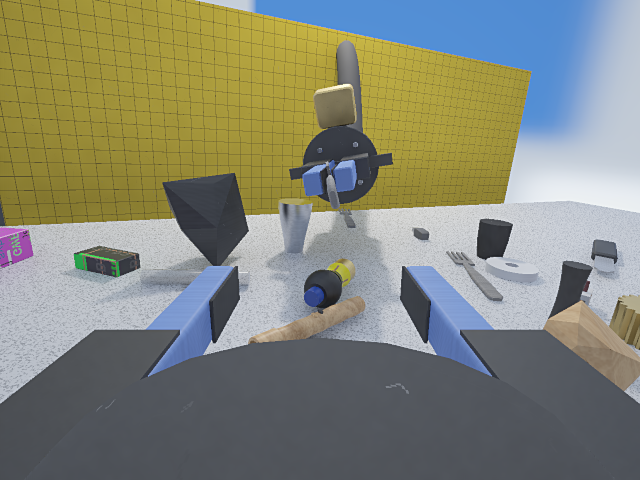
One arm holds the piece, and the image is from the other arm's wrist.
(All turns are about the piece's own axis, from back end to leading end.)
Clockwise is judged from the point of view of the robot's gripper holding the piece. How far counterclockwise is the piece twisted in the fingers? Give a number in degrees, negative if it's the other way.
-4.5
